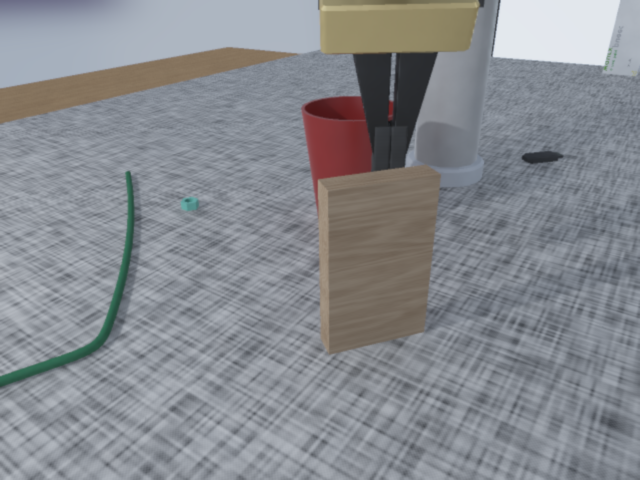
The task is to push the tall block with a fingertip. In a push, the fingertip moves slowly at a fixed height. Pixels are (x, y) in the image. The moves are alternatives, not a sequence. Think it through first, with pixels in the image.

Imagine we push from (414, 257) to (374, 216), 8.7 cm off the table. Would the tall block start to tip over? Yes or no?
Center of mass: (376, 263)
The push is 8.7 cm up, and the edge of the base is 0.9 cm past the center of mass.
Tipping takes table friction over about 0.1, and most tables have more.
Answer: Yes

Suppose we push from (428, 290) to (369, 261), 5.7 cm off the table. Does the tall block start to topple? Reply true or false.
Center of mass: (376, 263)
The push is 5.7 cm up, and the edge of the base is 1.0 cm past the center of mass.
Tipping takes table friction over about 0.2, and most tables have more.
Answer: true
